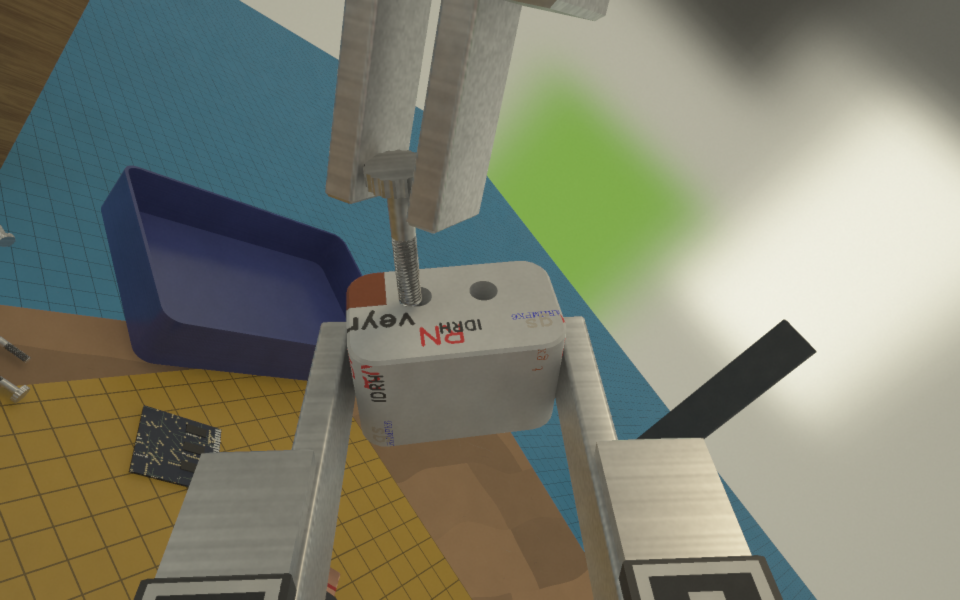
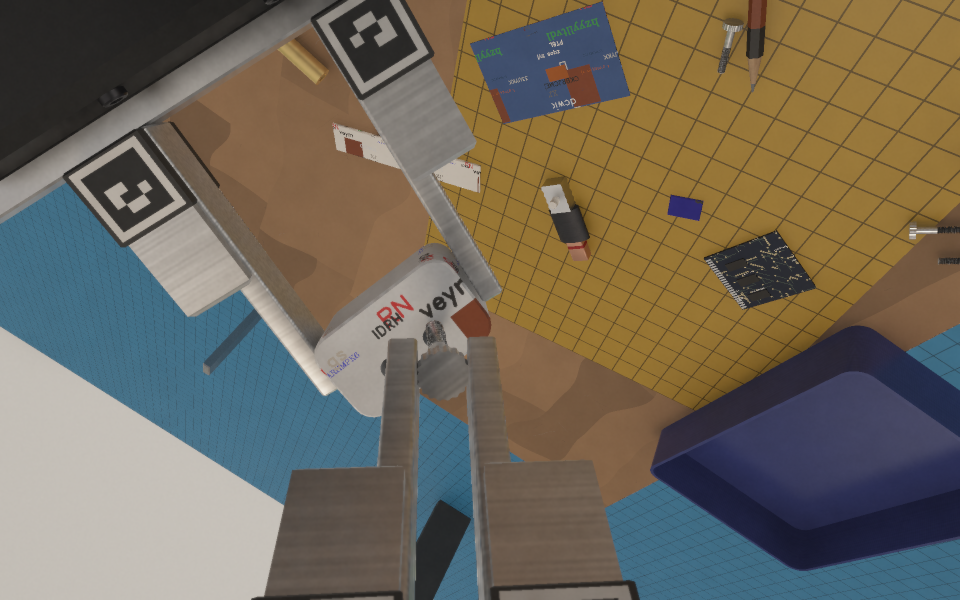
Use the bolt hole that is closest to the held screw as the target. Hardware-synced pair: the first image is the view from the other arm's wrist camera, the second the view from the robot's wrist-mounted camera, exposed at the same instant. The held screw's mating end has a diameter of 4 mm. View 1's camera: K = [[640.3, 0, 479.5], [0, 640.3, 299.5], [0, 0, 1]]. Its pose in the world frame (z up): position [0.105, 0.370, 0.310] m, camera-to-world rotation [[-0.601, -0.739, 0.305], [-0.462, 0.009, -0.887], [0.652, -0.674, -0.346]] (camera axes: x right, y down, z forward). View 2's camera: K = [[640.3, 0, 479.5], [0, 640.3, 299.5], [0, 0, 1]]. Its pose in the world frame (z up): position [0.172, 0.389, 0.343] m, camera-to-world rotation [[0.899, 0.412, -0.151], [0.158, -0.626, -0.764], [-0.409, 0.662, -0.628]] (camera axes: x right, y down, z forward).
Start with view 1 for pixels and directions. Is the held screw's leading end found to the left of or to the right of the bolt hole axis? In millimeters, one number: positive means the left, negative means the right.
1
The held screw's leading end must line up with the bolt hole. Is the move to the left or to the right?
right
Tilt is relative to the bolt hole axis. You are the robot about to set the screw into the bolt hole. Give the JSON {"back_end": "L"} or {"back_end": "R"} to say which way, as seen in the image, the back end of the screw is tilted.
{"back_end": "L"}
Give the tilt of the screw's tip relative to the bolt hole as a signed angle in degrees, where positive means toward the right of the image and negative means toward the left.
+2°
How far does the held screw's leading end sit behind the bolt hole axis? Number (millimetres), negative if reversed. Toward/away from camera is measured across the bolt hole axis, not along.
-2
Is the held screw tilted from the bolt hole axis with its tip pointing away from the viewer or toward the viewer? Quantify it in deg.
5 degrees toward
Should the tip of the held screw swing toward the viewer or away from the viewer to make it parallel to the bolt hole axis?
away
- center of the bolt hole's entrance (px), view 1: (417, 296)
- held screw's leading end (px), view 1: (410, 300)
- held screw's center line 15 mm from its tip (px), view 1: (402, 226)
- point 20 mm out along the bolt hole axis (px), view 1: (412, 201)
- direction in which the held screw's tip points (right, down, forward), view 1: [0.01, 0.77, 0.64]
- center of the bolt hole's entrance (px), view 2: (434, 336)
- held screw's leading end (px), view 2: (434, 328)
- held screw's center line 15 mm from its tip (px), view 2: (439, 354)
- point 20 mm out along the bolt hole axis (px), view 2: (433, 368)
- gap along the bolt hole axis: 1 mm
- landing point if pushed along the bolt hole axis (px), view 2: (434, 327)
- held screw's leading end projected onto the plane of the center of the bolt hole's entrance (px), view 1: (410, 304)
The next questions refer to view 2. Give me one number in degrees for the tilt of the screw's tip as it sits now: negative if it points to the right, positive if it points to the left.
+4°
